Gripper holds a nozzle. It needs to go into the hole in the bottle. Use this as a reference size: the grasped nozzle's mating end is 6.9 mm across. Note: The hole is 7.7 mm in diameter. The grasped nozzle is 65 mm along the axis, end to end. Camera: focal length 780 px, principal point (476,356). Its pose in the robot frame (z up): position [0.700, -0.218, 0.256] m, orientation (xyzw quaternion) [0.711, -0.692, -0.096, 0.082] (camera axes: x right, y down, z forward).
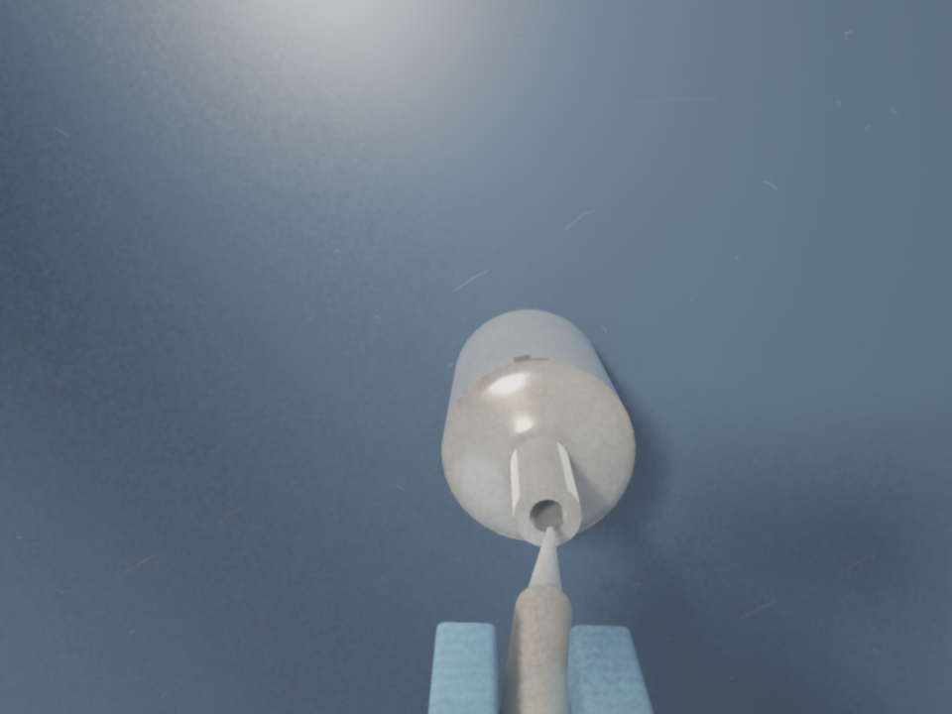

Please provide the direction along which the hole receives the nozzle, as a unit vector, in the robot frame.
[0.00, 0.00, -1.00]
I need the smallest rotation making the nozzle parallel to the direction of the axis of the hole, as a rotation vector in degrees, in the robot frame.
[6, 1, 0]
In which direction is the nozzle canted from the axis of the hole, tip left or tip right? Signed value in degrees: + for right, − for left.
6.3
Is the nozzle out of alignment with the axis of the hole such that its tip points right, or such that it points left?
Right
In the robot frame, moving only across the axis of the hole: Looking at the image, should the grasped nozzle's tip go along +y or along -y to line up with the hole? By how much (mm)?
+y, 0.1 mm
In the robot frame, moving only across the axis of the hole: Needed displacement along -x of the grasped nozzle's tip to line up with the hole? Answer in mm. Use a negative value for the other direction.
0.0
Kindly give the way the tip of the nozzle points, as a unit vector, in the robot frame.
[0.01, -0.11, -0.99]
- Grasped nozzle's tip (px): (550,529)
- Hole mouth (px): (547,516)
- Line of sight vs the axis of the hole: 26.2°
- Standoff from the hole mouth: 6.3 mm
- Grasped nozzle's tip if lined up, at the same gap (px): (549,529)
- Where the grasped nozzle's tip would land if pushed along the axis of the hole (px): (548,516)
